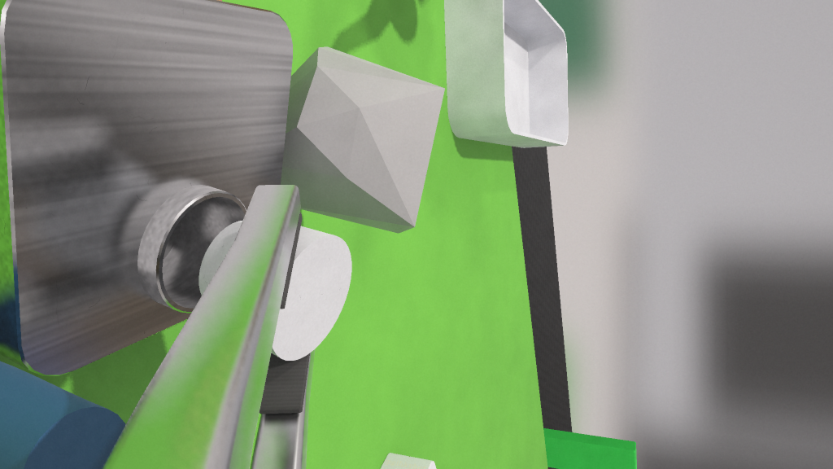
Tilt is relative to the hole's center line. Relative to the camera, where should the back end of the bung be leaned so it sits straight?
Away from the camera
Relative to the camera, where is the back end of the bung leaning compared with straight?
Toward the camera
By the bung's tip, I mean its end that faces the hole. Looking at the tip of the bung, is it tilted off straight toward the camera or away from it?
Away
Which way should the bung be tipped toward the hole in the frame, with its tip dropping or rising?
dropping
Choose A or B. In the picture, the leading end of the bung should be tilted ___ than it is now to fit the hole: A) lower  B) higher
A
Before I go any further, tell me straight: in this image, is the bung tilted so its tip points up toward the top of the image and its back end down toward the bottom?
Yes
